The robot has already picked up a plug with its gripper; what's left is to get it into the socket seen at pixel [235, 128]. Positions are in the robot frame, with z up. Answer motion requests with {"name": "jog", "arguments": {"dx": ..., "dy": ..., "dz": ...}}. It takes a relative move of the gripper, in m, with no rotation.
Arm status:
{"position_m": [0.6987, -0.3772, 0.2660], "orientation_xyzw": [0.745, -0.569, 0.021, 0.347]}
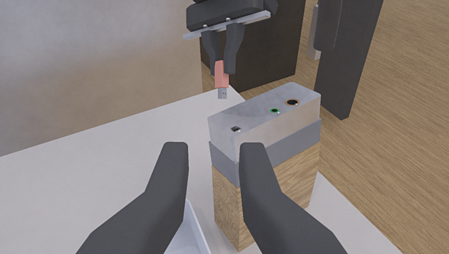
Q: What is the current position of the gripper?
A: [0.6987, -0.3772, 0.2660]
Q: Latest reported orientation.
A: [0.745, -0.569, 0.021, 0.347]
